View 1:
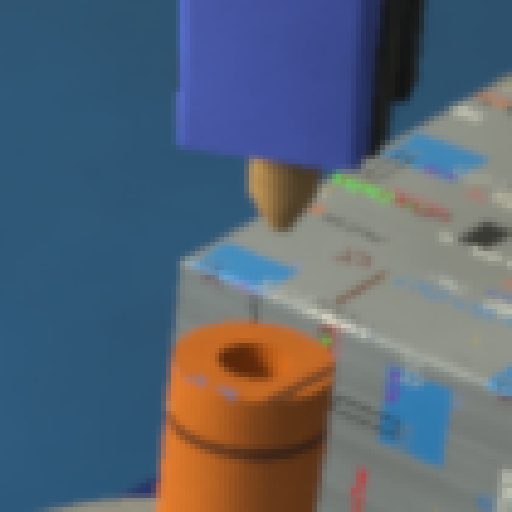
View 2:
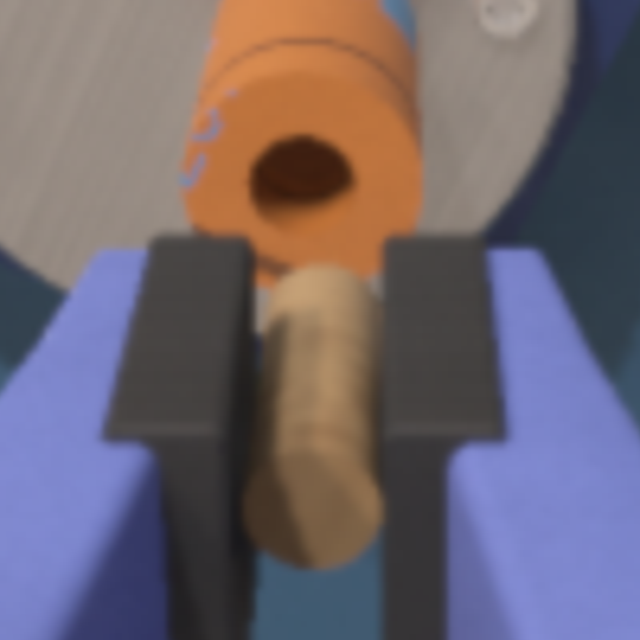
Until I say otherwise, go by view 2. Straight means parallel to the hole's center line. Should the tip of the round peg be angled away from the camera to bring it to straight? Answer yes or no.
no
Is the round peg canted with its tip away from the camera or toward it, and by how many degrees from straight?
Tip away from the camera, 2°
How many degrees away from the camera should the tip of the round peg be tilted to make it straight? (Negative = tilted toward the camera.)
-2°
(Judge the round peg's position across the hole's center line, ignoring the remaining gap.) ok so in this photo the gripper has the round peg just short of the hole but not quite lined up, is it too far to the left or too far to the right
too far to the right
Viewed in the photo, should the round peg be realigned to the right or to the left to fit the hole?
Left
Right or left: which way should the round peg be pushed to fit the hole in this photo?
It should be pushed to the left.
